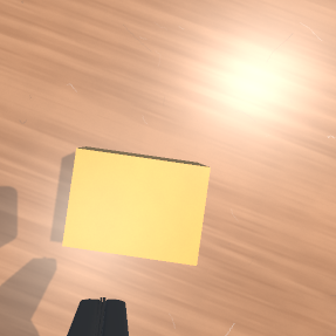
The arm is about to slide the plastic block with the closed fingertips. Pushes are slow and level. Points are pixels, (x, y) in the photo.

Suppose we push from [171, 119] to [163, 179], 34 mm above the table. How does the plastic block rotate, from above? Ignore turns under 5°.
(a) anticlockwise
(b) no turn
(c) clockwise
c
